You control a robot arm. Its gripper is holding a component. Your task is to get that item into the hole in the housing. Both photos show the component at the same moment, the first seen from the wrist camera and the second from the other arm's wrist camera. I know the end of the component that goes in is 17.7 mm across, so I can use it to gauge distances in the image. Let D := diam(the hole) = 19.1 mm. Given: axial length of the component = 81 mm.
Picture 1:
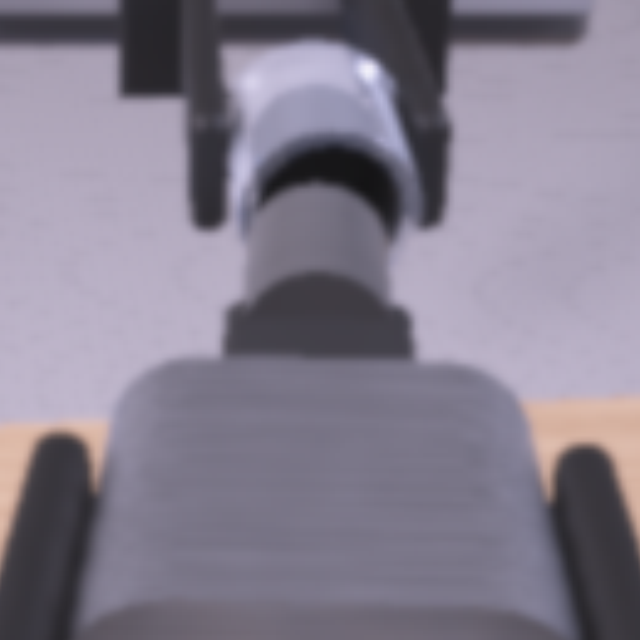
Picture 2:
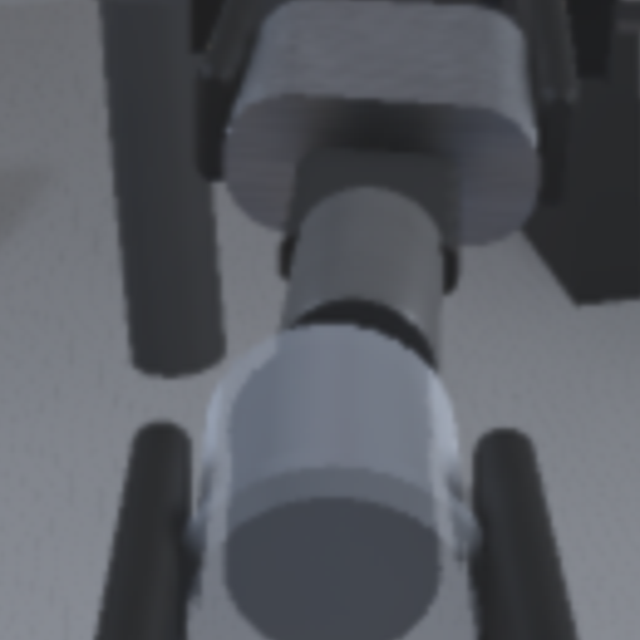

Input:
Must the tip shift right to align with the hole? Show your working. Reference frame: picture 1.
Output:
Tip at (316, 246), hole at (329, 212)
Gap along the axis ≈ 10.8 mm
Pushed straight in, it lands at (308, 206)
Its miss has a component of 19.4 px left
Scale that way ≈ 7.5 px/mm
Offset = 19.4 / 7.5 = 2.6 mm
Answer: Yes
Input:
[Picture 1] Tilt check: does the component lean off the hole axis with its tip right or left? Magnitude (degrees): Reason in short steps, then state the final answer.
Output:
Tip at (316, 246)
50 mm back along its center line: (319, 481)
If it were straight, that would be at (366, 507)
The difference has a component of 40.6 px left
At about 10.35 px/mm, that's 40.6 / 10.35 = 3.9 mm
Its rear end leans asin(3.9 / 50) = 4° that way, so its tip points right
Answer: Right, 4°
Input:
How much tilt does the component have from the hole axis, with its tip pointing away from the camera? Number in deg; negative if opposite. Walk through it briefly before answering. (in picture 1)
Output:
If it were straight, the component would be seen about 30° from end-on
It's seen about 26° from end-on
Its rear end leans 30 - 26 = 4° towards the camera, so its tip points away from the camera
Answer: 4
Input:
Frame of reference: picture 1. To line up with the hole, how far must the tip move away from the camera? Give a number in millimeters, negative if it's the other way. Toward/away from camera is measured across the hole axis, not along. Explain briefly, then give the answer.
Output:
Picture 1: tip at (316, 246), hole at (329, 212)
Picture 2: tip at (355, 366), hole at (329, 432)
Let g be the gap along the axis, d the offset away from picture 1's camera, and s the offset to the right in picture 1
s ≈ -2.6 mm
In picture 1 it looks 3.8 mm out along the axis: 0.49 g + 0.87 d + 0.01 s = 3.8
In picture 2 it looks 6.7 mm out along the axis: 0.55 g - 0.81 d + 0.21 s = 6.7
Solving: g = 10.7 mm, d = -1.7 mm
Answer: 1.7
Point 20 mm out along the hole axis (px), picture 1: (347, 292)
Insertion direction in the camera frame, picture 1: [-0.07, -0.35, 0.93]
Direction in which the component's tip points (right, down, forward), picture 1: [0.02, -0.29, 0.96]
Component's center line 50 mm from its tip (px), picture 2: (381, 154)
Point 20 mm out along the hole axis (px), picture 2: (327, 330)
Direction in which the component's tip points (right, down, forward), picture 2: [-0.12, 0.35, -0.93]
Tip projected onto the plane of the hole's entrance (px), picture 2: (358, 424)
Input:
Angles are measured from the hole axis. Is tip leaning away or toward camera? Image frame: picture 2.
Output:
away
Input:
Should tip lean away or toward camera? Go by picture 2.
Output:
toward
